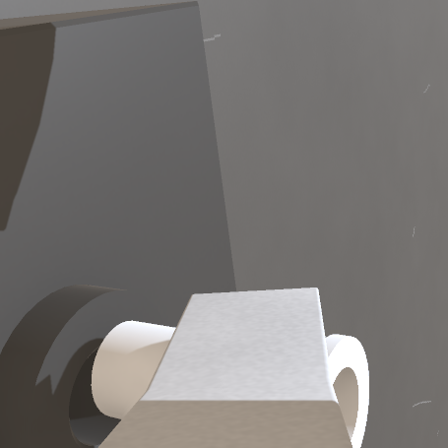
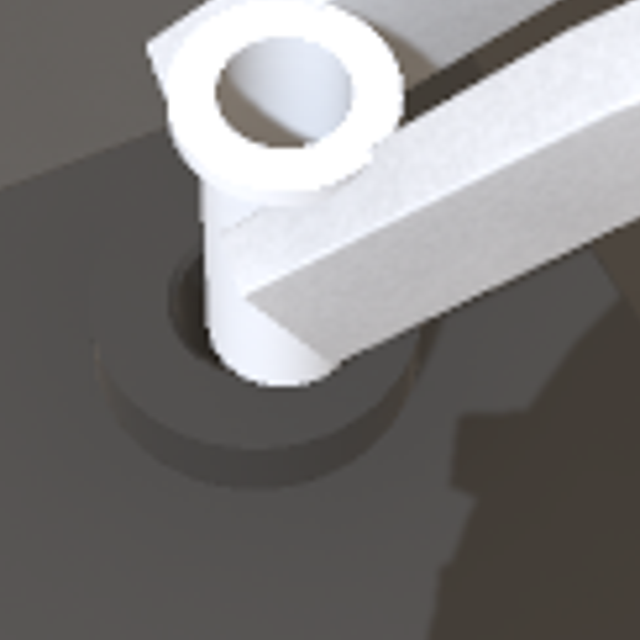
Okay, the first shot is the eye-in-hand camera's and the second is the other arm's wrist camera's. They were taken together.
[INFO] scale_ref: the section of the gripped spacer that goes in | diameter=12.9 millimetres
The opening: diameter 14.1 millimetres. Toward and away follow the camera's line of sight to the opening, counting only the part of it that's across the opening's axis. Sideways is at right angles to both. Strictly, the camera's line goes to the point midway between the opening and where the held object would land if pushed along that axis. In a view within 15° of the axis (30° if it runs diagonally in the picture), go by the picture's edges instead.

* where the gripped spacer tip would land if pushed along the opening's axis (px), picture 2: (282, 343)
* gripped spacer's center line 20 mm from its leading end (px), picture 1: (248, 393)
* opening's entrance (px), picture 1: (108, 394)
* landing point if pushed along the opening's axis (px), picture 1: (101, 363)
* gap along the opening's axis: 4.0 mm
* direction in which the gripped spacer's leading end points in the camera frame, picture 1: [-0.89, -0.02, 0.46]
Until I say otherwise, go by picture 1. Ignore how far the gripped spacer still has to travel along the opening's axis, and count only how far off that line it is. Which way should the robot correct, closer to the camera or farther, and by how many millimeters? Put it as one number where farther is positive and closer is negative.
+3.4 mm
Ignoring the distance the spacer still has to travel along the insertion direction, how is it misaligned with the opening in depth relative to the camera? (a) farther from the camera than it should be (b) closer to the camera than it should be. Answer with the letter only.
b
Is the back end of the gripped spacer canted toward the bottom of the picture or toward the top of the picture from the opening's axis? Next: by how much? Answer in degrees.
0°
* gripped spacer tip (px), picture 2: (282, 319)
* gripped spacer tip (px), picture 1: (123, 368)
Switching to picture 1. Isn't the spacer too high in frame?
Yes
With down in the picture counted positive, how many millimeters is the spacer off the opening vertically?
-3.9 mm
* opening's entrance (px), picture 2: (255, 298)
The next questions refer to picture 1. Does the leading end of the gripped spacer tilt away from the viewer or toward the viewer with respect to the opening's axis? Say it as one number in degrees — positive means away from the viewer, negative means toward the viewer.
0
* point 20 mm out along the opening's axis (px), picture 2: (253, 170)
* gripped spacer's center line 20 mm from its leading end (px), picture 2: (283, 189)
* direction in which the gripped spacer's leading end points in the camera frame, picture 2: [0.02, 0.55, 0.83]
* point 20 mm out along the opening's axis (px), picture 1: (227, 421)
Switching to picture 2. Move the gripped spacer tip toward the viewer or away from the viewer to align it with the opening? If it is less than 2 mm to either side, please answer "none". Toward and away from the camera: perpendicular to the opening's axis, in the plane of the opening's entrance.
away
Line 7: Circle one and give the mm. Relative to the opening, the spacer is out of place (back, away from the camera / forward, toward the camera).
Forward, toward the camera, 4.6 mm
